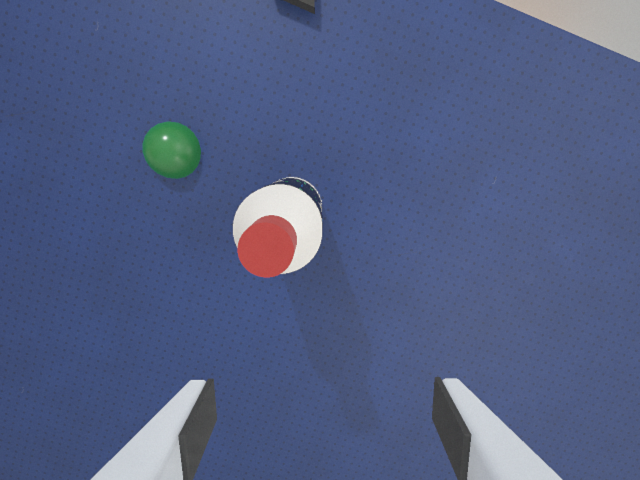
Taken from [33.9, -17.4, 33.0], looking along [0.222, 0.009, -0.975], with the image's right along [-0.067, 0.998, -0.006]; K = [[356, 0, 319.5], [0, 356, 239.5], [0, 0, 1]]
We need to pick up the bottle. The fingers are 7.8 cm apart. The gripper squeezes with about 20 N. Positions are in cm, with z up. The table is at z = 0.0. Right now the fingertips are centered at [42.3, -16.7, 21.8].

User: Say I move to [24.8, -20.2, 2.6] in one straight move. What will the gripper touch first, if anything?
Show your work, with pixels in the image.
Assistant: Path of the gripper's tip: [324, 398] to [294, 35]
Height above the table: 21.8 cm to 2.6 cm
Nothing is in the way.
Answer: Nothing
